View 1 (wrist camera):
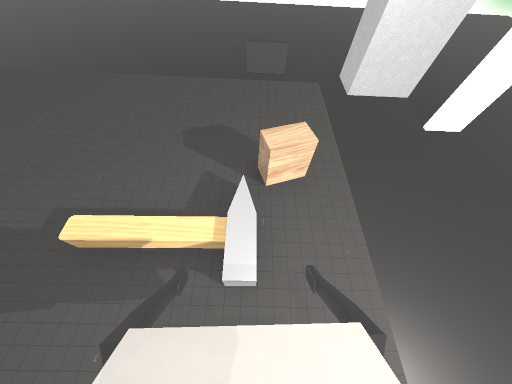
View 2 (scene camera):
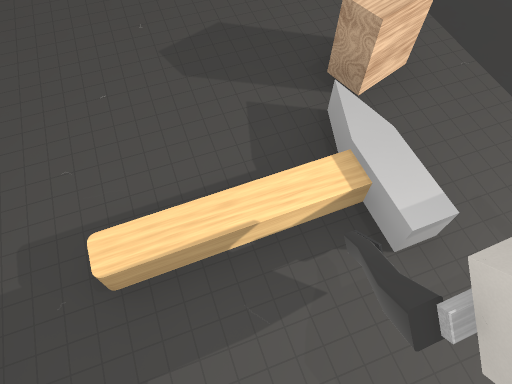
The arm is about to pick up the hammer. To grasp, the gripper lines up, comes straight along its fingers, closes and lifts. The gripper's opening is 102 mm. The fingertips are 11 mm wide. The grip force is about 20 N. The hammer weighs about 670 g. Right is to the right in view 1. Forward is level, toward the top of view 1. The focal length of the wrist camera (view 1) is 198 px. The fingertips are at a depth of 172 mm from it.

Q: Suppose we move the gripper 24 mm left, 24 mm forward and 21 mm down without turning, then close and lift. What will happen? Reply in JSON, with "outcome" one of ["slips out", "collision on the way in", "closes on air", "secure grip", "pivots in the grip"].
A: {"outcome": "secure grip"}

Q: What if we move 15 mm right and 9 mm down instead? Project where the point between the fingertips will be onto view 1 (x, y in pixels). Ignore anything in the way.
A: (264, 273)

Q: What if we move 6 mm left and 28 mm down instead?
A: (241, 277)
